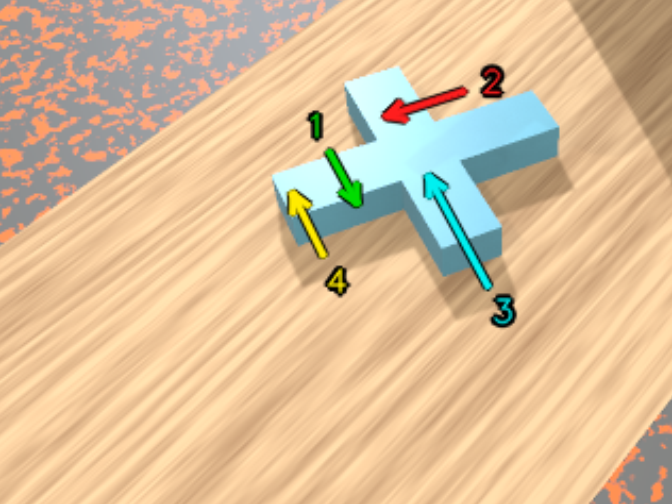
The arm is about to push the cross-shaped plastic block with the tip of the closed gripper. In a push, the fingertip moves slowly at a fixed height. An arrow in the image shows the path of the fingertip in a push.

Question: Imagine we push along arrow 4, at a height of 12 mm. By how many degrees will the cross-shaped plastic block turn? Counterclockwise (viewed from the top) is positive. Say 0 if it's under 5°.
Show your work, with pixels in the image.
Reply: The push goes from (323, 255) to (292, 193).
In the image, it goes mostly up.
The center of mass is at (419, 165).
The push's line passes left of the center of mass.
Pushing up, left of the center of mass, turns it clockwise.
Answer: -18
